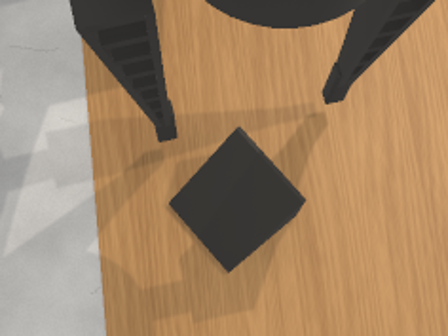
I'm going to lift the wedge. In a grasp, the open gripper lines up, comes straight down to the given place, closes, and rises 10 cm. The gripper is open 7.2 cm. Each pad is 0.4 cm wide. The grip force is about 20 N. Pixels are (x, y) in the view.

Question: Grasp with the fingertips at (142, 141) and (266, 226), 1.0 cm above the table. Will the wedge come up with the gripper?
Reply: No
